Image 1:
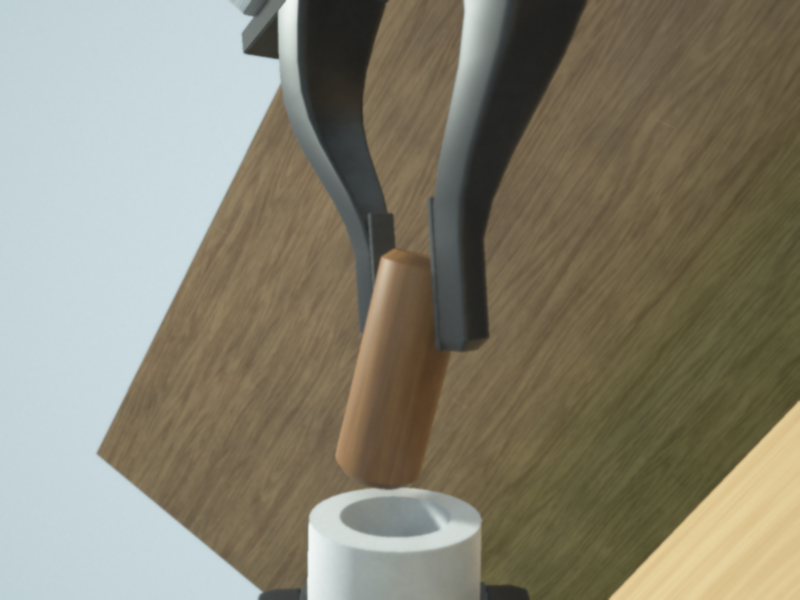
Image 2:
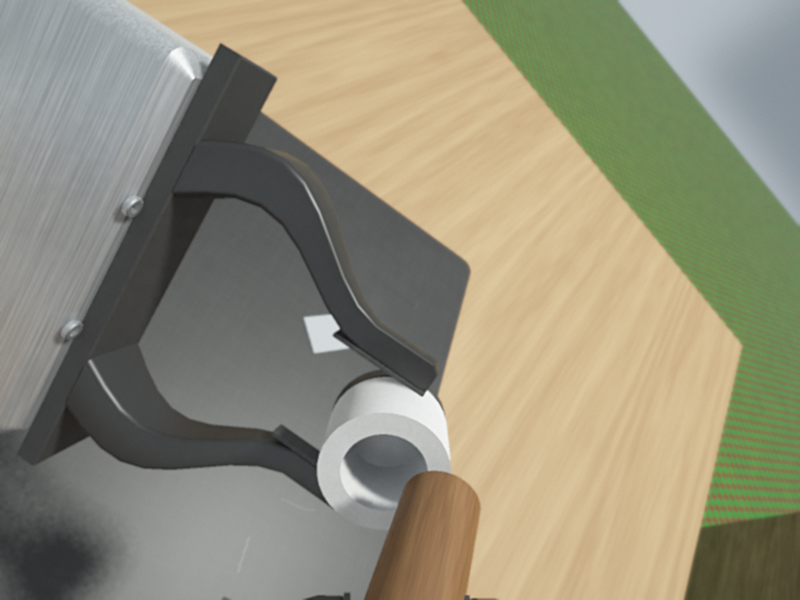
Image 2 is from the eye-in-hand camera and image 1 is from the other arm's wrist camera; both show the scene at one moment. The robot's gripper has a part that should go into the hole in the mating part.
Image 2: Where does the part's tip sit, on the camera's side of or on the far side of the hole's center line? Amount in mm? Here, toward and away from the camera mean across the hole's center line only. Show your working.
Image 2: tip at (442, 496), hole at (384, 473)
Image 1: tip at (375, 473), hole at (395, 514)
Let g be the gap along the axis, d the offset away from image 2's camera, and s the offset to the right in image 2
s ≈ 12.5 mm
In image 2 it looks 3.8 mm out along the axis: 0.55 g + 0.83 d - 0.07 s = 3.8
In image 1 it looks 7.4 mm out along the axis: 0.94 g + 0.19 d + 0.29 s = 7.4
Solving: g = 3.3 mm, d = 3.4 mm
=> 3.4 mm to the far side
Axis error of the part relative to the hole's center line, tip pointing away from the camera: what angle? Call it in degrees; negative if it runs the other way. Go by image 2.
-6
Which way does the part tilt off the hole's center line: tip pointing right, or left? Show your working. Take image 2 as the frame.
Tip at (442, 496)
20 mm back along its center line: (422, 572)
If it were straight, that would be at (448, 565)
The difference has a component of 25.4 px left
At about 5.57 px/mm, that's 25.4 / 5.57 = 4.6 mm
Its tail end leans asin(4.6 / 20) = 13° that way, so its tip points right
=> Right
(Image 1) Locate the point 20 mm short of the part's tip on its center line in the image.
(399, 374)
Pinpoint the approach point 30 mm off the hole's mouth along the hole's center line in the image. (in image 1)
(398, 339)
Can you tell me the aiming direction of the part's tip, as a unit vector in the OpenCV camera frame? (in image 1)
[-0.23, 0.97, 0.12]
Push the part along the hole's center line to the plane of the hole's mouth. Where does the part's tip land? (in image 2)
(441, 487)
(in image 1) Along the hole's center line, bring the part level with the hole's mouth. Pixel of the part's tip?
(375, 490)
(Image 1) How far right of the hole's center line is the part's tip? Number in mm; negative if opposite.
-3.7
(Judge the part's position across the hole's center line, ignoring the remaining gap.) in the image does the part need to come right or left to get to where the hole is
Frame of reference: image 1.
right
